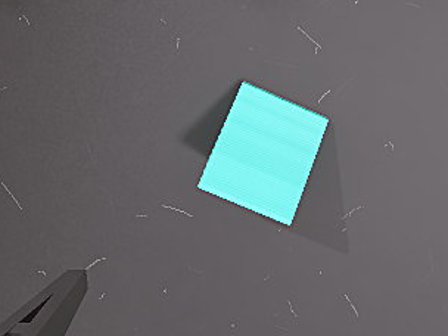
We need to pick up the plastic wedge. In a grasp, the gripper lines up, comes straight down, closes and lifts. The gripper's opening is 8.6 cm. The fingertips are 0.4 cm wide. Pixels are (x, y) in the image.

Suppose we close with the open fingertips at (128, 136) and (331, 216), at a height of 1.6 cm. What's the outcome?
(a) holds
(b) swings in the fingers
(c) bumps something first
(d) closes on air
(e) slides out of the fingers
a
